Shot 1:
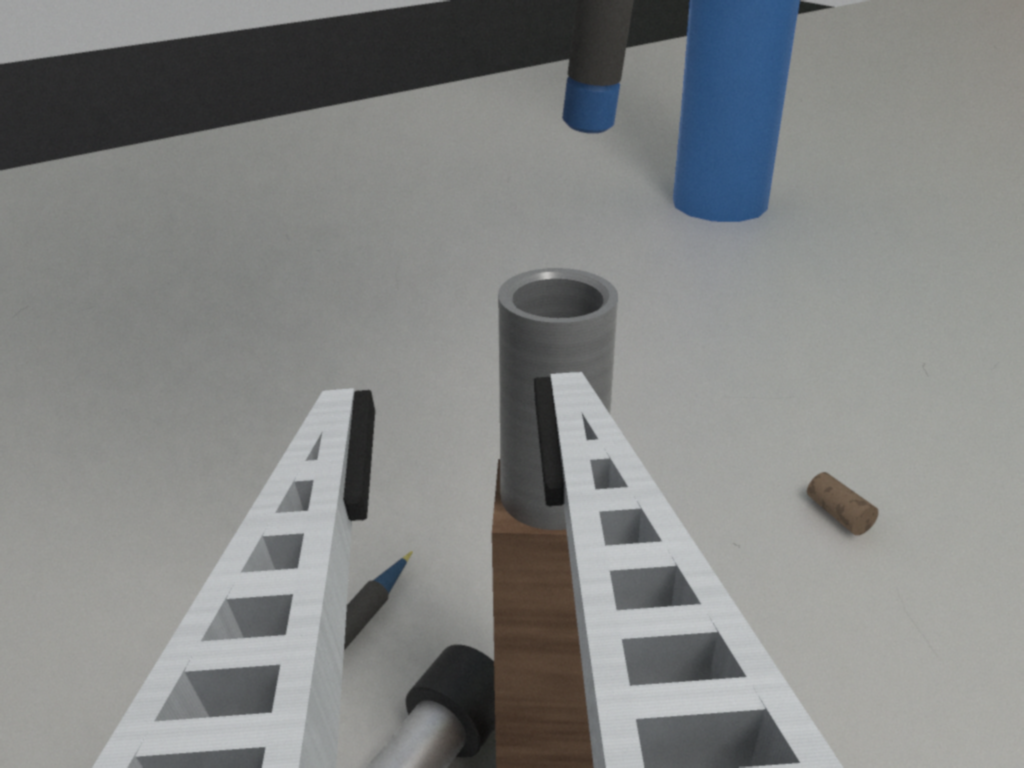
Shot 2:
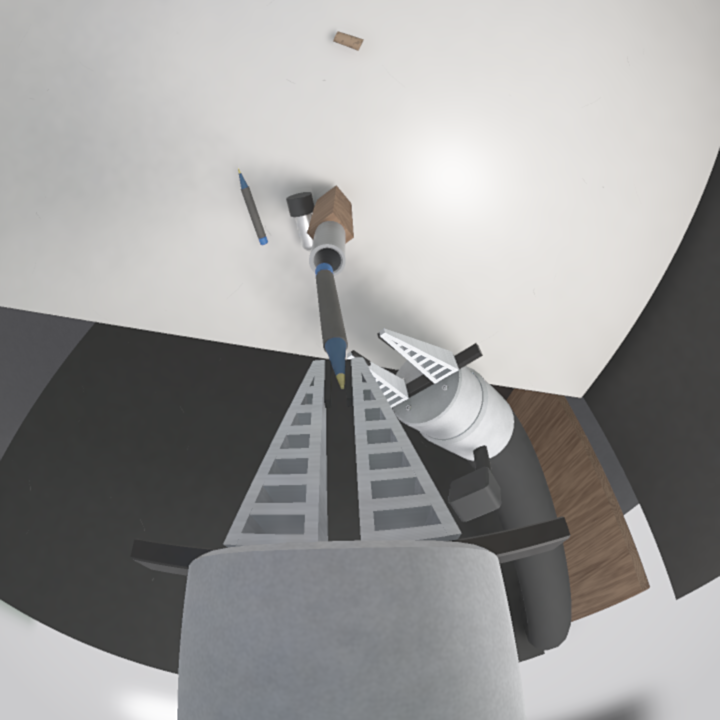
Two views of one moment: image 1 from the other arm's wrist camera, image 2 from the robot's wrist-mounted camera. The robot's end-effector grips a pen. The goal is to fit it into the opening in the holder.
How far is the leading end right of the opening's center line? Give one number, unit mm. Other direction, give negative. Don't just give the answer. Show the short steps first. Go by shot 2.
Leading end at (323, 270), opening at (327, 261)
Gap along the axis ≈ 29.3 mm
Pushed straight in, it lands at (326, 249)
Its miss has a component of 2.3 px left
Scale that way ≈ 1.69 px/mm
Offset = 2.3 / 1.69 = 1.4 mm
=> -1.4
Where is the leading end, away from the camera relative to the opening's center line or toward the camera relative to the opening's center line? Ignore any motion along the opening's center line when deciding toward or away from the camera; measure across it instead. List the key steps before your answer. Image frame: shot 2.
Shot 2: leading end at (323, 270), opening at (327, 261)
Shot 1: leading end at (587, 125), opening at (558, 293)
Let g be the gap along the axis, d the offset away from shot 2's camera, and s the offset to the right in shot 2
s ≈ -1.4 mm
In shot 2 it looks 4.9 mm out along the axis: 0.4 g + 0.92 d + 0.01 s = 4.9
In shot 1 it looks 28.9 mm out along the axis: 0.89 g - 0.32 d - 0.32 s = 28.9
Solving: g = 29.3 mm, d = -7.4 mm
=> Toward
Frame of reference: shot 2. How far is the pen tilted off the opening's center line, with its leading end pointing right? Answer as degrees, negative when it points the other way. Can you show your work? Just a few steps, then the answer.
Leading end at (323, 270)
50 mm back along its center line: (332, 324)
If it were straight, that would be at (317, 324)
The difference has a component of 14.6 px right
At about 2.55 px/mm, that's 14.6 / 2.55 = 5.7 mm
Its rear end leans asin(5.7 / 50) = 7° that way, so its leading end points left
=> -7
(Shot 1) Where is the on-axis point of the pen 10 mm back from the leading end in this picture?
(595, 67)
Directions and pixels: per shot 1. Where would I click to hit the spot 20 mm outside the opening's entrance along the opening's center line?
(560, 189)
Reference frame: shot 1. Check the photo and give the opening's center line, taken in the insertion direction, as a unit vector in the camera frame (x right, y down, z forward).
[0.00, 0.84, 0.54]
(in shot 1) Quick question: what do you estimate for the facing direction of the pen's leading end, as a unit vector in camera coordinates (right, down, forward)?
[-0.08, 0.80, 0.60]
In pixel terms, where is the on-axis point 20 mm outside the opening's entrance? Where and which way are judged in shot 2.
(325, 275)
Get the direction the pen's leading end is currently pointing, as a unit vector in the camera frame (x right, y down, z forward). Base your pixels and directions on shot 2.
[-0.15, -0.64, 0.75]
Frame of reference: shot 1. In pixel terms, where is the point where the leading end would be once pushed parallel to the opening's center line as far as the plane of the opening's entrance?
(581, 279)
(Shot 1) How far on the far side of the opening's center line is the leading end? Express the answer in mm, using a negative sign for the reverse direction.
6.3
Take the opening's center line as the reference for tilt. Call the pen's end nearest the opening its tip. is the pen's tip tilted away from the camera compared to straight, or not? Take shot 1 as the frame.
yes
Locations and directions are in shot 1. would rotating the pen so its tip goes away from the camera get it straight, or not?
no
